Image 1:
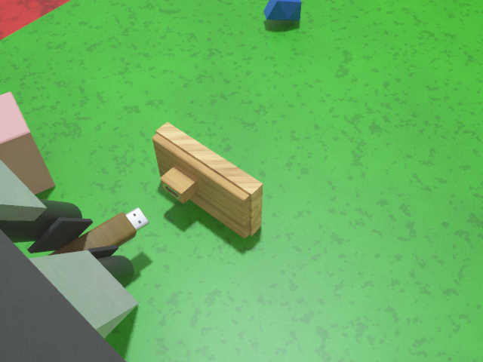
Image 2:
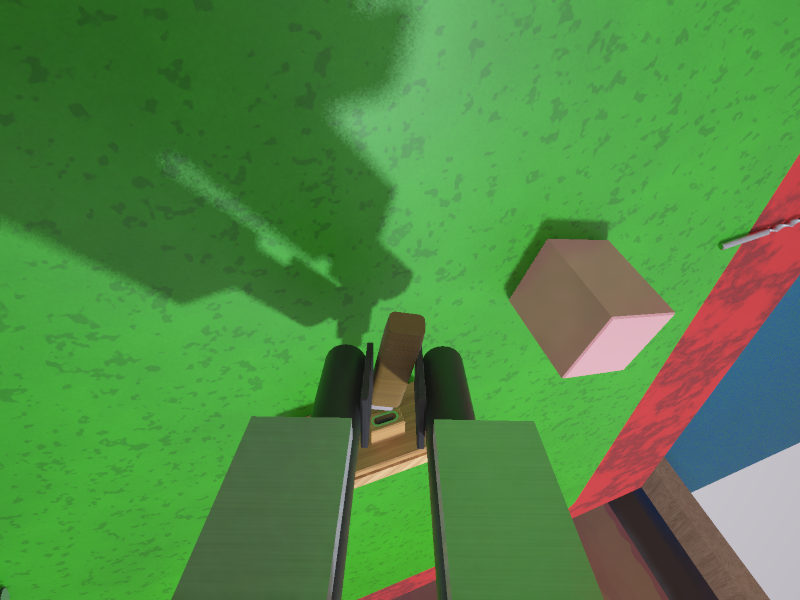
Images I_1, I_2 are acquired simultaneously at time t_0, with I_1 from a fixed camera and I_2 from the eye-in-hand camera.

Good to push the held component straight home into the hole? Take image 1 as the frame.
Not yet. Tilt the held component's tail end 9° toward the bottom of the picture, pivoting on its tip. Twist it 22° anticlockwise, as seen from its tail end. Shift the held component 5.8 mm further from the camera. Then push it straight in.
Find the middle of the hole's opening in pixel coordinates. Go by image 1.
[171, 191]
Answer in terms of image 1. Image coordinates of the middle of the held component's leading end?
[143, 215]
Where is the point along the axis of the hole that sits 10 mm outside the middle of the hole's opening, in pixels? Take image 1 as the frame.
[154, 205]
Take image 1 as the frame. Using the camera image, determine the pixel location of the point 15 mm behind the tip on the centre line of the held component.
[111, 234]
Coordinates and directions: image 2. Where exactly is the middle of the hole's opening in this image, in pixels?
[384, 418]
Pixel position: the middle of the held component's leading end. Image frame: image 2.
[380, 406]
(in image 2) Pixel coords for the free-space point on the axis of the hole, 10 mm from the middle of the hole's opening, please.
[384, 404]
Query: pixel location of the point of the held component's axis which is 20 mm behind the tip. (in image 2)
[390, 376]
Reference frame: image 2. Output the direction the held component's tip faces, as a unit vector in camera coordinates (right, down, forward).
[-0.18, 0.62, 0.76]
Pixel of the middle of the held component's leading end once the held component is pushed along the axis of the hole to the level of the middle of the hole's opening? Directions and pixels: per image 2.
[381, 432]
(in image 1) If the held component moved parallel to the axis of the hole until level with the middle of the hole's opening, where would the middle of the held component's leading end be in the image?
[175, 188]
